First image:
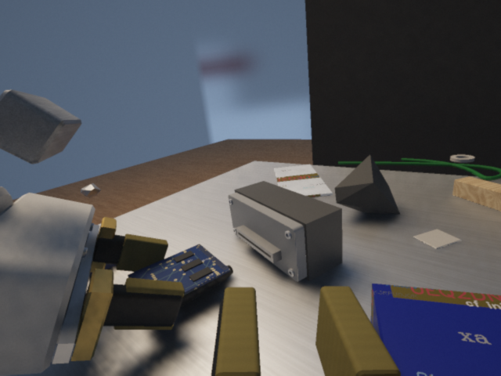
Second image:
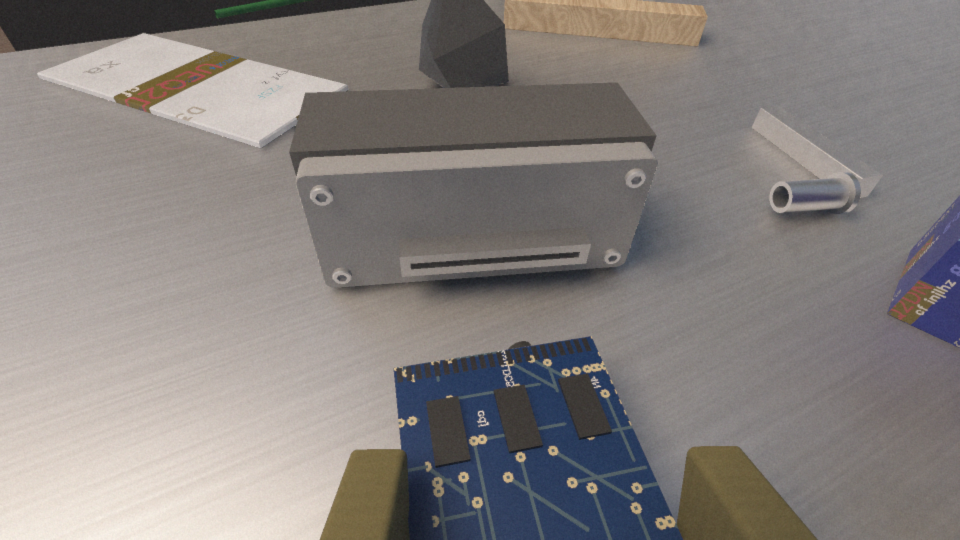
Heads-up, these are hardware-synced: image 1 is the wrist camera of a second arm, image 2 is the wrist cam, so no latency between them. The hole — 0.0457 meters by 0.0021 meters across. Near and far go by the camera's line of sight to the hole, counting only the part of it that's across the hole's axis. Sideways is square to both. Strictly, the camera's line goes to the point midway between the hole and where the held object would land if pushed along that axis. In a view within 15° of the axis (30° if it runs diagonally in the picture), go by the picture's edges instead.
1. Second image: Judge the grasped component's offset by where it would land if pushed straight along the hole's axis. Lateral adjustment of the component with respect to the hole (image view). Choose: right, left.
Right
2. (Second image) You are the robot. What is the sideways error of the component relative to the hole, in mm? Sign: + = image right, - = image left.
-5 mm
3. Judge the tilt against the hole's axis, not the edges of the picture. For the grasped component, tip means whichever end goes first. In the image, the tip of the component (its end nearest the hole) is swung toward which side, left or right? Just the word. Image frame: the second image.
left
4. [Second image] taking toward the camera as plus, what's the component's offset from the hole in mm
+1 mm
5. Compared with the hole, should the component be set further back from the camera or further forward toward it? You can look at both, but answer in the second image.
Further back
